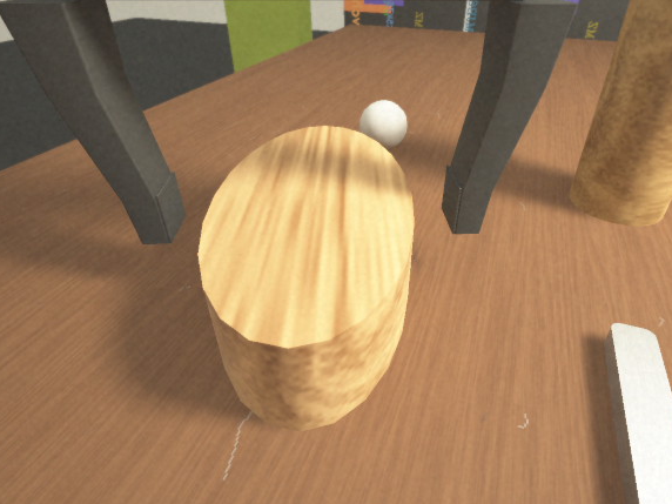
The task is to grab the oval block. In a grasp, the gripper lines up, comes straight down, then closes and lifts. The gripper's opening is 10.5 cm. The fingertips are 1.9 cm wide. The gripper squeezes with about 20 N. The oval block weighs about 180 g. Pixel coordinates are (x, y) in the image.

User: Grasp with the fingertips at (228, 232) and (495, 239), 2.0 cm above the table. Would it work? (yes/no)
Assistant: no
